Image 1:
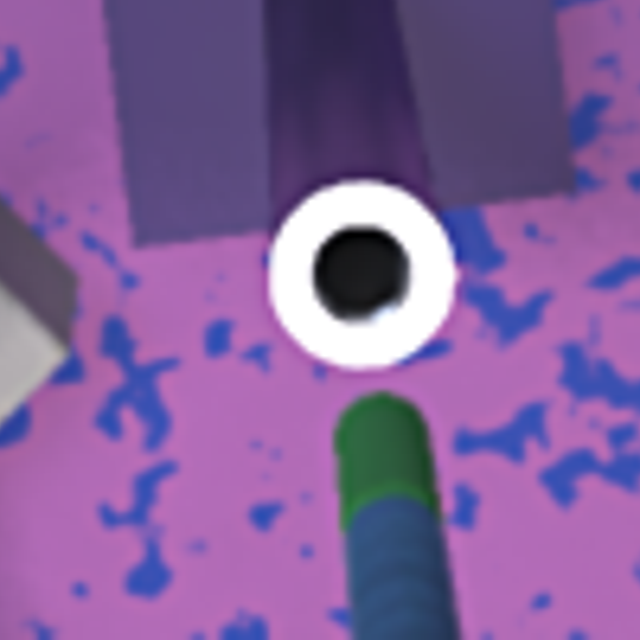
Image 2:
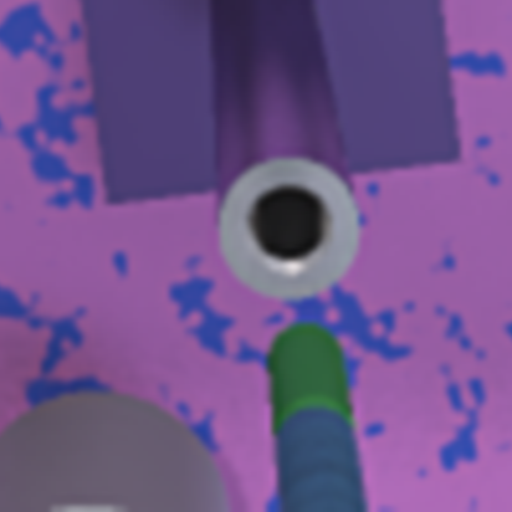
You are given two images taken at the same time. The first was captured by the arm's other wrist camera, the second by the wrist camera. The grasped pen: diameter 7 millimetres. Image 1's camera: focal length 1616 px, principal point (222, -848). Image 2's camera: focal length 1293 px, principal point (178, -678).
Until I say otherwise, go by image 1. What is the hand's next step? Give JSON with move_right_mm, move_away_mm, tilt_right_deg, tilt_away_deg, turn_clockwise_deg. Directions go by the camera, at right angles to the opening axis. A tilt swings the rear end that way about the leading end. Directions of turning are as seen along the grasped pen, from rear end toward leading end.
{"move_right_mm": 0.0, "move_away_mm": 0.0, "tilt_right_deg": 0, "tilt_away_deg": 0, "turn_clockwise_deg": 0}
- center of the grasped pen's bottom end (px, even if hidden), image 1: (380, 429)
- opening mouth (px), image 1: (361, 275)
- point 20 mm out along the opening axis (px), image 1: (386, 473)
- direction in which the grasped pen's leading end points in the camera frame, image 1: [0.00, 0.00, 1.00]
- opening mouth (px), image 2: (289, 228)
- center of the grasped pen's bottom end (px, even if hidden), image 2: (304, 352)
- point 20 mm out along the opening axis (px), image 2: (308, 388)
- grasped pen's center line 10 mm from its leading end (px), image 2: (316, 448)
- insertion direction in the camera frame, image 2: [0.00, 0.00, 1.00]
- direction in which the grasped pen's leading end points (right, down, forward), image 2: [0.00, 0.00, 1.00]
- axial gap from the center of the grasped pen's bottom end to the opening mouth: 16.0 mm
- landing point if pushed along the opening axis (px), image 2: (289, 228)
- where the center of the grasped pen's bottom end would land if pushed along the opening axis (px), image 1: (361, 275)
